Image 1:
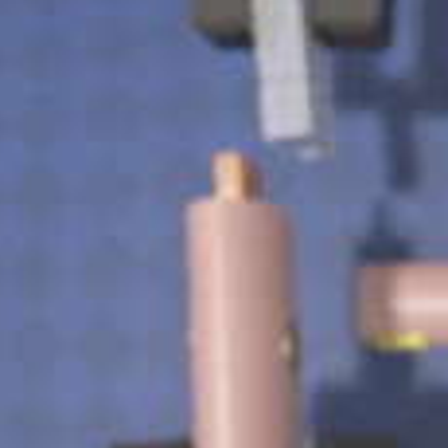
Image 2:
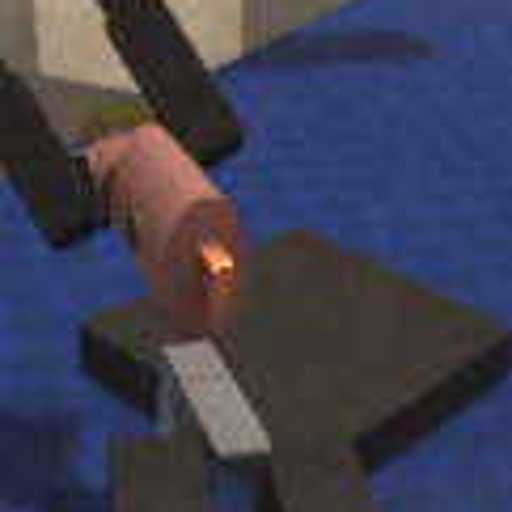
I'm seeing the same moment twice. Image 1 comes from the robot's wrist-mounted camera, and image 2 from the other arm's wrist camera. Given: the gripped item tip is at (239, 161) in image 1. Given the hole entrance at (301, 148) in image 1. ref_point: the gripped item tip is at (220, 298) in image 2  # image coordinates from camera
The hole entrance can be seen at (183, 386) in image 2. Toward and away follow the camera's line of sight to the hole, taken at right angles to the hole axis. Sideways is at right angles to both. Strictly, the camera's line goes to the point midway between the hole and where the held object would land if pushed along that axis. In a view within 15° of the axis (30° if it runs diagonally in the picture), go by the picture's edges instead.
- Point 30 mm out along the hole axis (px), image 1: (312, 331)
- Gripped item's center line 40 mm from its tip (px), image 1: (250, 424)
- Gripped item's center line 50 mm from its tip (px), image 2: (142, 183)
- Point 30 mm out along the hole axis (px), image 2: (136, 296)
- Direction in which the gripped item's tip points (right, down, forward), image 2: [0.18, 0.53, -0.83]
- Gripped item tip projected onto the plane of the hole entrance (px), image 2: (229, 312)
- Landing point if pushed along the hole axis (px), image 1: (237, 134)
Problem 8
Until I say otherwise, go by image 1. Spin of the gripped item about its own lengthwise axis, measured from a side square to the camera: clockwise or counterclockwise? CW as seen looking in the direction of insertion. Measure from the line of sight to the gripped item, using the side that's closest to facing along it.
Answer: Counterclockwise
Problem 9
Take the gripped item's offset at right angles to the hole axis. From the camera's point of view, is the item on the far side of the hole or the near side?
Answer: The near side
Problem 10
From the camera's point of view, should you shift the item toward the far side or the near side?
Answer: The far side
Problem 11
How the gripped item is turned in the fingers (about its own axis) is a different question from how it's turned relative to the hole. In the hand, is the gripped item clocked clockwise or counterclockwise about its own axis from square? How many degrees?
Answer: Counterclockwise, 28°
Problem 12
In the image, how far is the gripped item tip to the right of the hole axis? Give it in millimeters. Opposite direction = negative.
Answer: -10.0
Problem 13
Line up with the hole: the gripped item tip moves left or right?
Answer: Right
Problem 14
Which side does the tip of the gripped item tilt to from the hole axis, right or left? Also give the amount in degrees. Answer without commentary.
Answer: 0°
